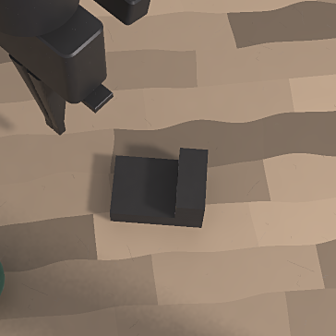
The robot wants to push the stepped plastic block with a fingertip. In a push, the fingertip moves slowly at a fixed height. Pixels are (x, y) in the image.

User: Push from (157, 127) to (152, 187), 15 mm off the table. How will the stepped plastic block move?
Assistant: It slides, and turns counterclockwise by about 25° (seen from above).

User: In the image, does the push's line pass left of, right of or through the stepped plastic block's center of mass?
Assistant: Left of it

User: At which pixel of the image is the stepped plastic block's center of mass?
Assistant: (167, 189)

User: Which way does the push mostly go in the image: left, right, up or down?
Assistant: down
